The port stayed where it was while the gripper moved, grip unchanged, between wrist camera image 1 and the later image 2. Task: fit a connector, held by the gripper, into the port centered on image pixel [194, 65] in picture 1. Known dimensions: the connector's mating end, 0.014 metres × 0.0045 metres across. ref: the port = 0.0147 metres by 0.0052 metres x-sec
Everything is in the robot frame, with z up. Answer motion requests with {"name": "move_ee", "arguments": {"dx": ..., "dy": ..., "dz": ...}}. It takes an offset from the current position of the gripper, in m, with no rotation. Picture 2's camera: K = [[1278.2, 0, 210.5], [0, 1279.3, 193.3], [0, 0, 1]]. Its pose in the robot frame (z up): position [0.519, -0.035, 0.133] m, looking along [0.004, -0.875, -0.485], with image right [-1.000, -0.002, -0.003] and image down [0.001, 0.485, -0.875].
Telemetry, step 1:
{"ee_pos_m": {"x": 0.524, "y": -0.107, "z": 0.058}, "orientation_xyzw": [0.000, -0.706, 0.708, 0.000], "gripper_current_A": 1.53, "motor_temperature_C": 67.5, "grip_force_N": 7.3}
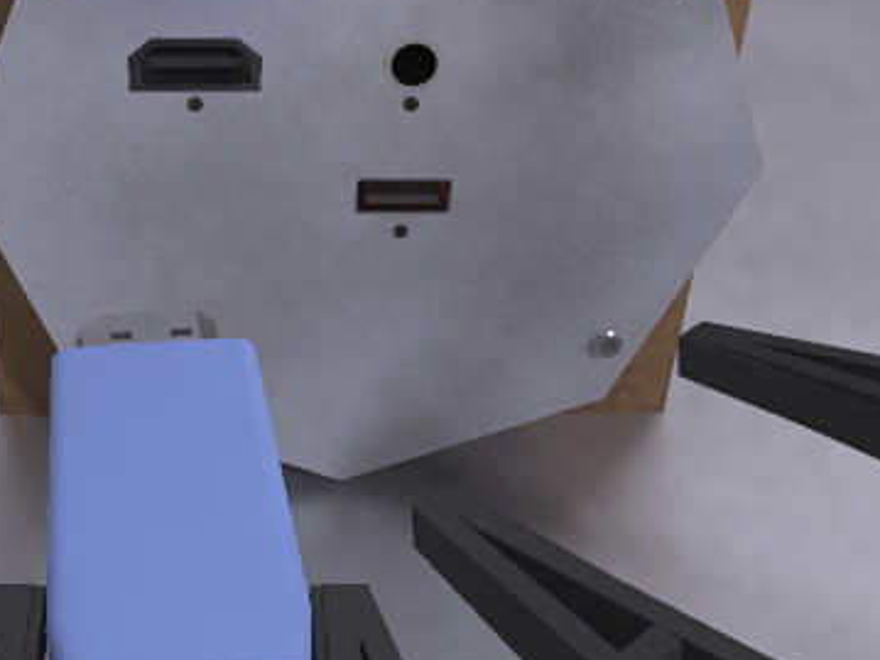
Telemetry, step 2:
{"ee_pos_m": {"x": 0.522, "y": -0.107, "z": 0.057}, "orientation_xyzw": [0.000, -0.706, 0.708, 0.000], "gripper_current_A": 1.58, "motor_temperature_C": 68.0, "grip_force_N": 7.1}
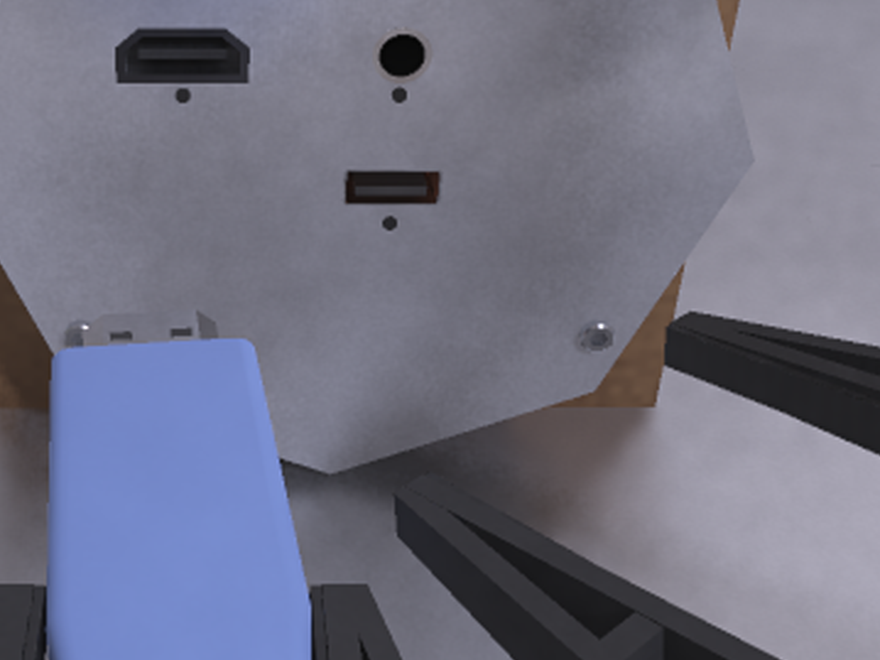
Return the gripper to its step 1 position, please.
{"name": "move_ee", "arguments": {"dx": 0.002, "dy": 0.000, "dz": 0.001}}
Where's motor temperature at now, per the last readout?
68.0 C
